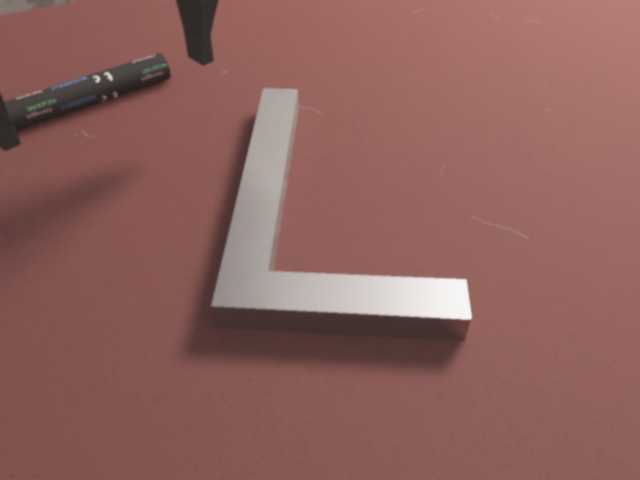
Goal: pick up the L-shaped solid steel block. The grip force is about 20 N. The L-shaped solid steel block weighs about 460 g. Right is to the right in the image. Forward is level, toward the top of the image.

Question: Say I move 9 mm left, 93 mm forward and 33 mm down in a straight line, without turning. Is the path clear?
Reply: No
